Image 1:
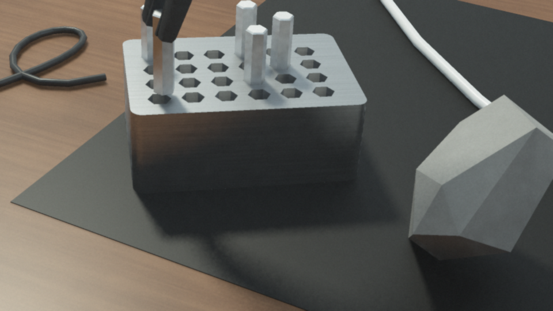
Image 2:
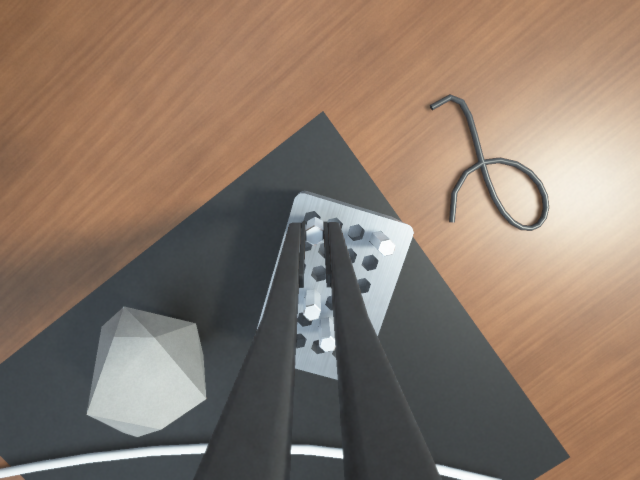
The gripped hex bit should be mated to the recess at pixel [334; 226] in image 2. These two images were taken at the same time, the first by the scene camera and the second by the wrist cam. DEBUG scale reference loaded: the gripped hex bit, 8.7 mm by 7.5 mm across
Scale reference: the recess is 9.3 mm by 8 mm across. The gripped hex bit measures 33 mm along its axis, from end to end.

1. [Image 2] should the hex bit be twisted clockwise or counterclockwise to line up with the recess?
clockwise

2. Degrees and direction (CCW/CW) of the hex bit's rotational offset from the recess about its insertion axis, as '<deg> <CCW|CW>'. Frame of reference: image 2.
17 CCW

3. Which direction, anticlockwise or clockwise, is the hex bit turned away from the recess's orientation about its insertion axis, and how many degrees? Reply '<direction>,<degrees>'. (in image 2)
anticlockwise,17

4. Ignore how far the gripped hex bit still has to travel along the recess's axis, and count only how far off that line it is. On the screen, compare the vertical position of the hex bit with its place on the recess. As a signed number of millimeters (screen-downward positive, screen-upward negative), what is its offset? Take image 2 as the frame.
-0.8 mm

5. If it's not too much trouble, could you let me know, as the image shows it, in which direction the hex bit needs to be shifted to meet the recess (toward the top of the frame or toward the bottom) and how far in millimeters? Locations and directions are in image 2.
Toward the bottom of the frame, 0.8 mm

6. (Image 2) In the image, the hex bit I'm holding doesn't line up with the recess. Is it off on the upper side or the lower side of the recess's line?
upper

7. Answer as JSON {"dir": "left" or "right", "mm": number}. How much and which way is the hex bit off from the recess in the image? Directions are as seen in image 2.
{"dir": "left", "mm": 9.7}

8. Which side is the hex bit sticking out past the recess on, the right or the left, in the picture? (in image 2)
left
